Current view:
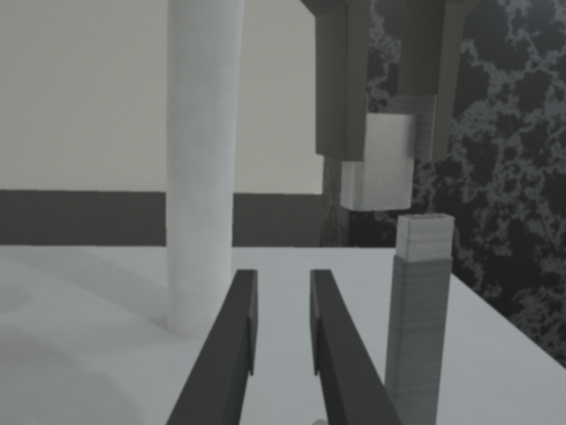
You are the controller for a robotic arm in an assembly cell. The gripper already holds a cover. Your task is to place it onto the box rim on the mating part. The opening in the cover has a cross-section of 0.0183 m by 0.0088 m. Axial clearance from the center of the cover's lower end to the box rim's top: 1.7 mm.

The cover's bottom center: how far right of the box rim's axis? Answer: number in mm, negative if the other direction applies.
-15.9

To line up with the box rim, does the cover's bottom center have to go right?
Yes

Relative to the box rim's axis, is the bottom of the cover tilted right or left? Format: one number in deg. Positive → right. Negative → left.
0

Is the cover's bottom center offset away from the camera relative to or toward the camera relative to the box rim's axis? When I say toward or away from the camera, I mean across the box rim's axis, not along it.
Away

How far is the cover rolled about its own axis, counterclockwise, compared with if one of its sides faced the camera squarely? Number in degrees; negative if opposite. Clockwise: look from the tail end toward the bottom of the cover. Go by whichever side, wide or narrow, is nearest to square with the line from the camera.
30

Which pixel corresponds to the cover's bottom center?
(375, 206)

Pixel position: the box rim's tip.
(426, 217)

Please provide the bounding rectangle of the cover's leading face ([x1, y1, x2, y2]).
[336, 201, 414, 211]

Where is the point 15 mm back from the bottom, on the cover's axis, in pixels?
(378, 159)

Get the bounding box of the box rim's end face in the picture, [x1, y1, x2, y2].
[397, 213, 455, 220]

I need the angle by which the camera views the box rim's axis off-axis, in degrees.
78

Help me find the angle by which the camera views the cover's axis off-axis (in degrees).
79

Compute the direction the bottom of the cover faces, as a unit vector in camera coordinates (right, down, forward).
[-0.03, 0.98, 0.21]

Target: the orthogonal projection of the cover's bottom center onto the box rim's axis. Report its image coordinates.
(426, 211)

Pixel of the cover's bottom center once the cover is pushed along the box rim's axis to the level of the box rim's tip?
(374, 211)
